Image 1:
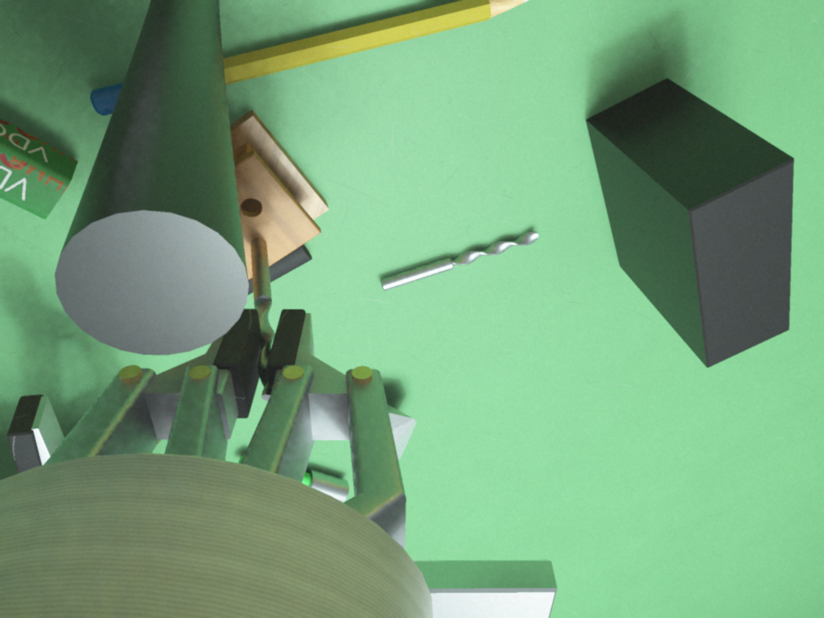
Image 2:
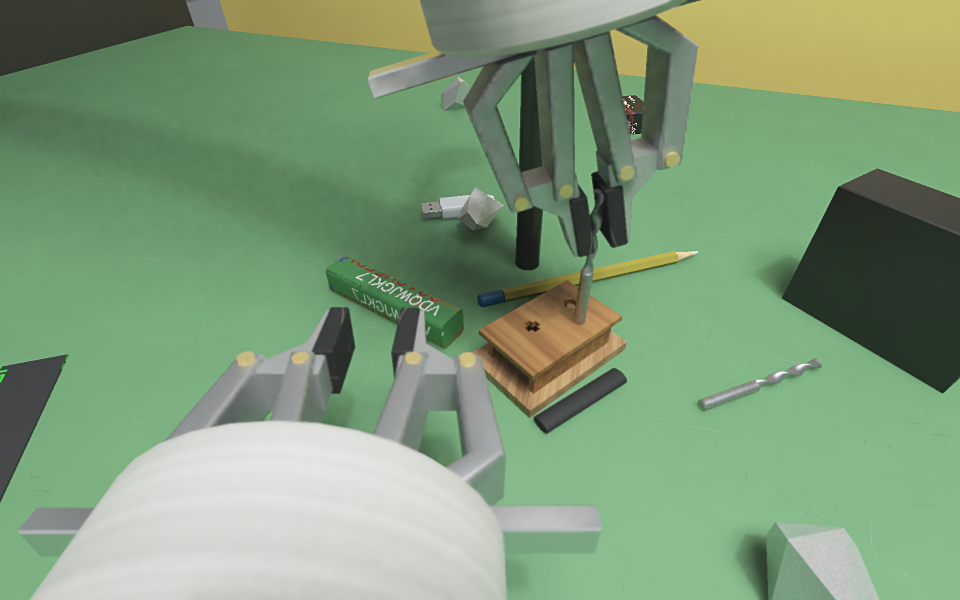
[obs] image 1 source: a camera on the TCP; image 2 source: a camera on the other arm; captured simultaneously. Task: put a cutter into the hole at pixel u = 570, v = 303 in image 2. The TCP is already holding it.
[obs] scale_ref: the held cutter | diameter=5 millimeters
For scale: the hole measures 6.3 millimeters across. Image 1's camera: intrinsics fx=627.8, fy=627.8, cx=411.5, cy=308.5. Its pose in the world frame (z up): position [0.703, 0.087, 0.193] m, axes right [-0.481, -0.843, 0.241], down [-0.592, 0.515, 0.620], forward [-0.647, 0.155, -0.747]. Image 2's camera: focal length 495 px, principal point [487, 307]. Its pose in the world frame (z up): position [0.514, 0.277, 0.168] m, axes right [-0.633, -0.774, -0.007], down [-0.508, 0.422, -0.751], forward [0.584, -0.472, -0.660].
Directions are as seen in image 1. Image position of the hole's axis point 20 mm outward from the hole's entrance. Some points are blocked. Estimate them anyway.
[255, 244]

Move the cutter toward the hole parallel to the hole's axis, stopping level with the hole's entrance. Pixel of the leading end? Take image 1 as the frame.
[258, 243]

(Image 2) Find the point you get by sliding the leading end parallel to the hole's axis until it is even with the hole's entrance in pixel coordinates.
[579, 321]

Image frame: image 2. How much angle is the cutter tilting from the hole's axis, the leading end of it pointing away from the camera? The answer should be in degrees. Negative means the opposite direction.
3.0

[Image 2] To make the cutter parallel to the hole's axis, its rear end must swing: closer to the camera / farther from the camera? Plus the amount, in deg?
Farther, 3.0 degrees

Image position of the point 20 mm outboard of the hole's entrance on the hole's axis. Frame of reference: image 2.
[575, 267]

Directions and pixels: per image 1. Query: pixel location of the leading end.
[258, 243]

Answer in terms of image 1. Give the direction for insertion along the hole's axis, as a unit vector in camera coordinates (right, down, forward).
[-0.24, -0.62, 0.75]

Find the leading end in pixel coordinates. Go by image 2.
[579, 321]

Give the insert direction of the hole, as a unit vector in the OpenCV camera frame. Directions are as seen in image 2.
[0.01, 0.75, 0.66]

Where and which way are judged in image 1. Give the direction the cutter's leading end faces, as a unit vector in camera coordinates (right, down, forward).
[-0.22, -0.66, 0.72]

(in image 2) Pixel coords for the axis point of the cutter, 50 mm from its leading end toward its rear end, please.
[594, 225]

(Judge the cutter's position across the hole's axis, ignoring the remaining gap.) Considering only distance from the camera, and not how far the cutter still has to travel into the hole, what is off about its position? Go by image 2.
It is too close to the camera

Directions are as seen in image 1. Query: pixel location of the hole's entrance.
[251, 207]

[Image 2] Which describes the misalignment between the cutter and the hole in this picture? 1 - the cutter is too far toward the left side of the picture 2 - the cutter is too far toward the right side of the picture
2

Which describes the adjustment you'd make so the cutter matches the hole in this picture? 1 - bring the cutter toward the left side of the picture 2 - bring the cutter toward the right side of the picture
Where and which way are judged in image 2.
1
